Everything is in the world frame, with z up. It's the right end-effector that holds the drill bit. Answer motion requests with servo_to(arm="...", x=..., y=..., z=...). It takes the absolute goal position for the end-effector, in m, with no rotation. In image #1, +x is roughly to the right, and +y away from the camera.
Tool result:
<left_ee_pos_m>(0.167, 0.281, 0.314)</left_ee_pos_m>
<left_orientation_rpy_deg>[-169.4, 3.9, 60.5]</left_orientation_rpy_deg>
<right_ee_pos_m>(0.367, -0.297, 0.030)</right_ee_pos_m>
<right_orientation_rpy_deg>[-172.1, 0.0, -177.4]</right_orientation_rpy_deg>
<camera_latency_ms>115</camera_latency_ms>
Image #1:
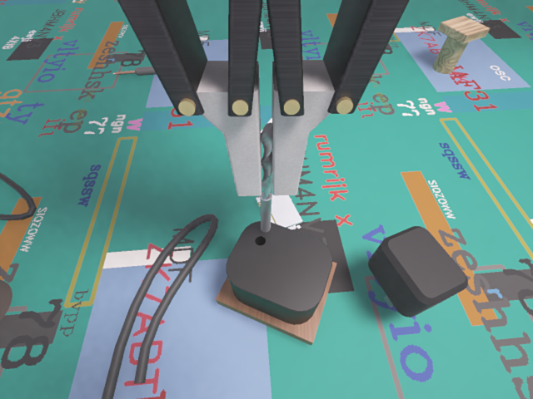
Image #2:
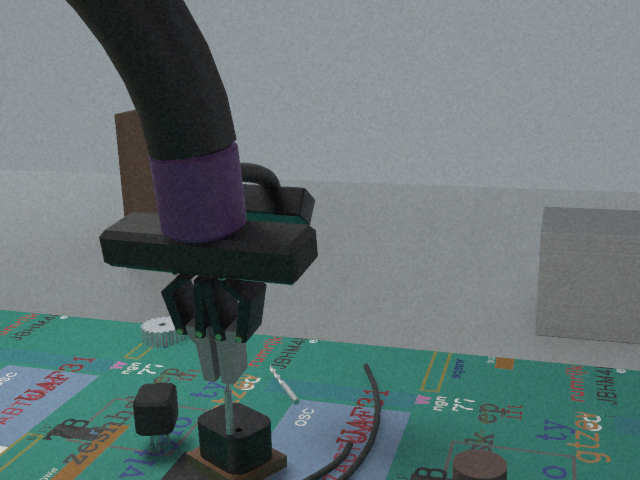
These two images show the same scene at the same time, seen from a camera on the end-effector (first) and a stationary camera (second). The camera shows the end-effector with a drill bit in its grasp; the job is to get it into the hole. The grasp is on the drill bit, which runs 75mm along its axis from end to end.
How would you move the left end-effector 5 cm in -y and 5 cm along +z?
servo_to(arm="left", x=0.167, y=0.231, z=0.364)
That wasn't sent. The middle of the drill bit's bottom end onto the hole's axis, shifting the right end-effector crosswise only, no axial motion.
servo_to(arm="right", x=0.364, y=-0.305, z=0.030)
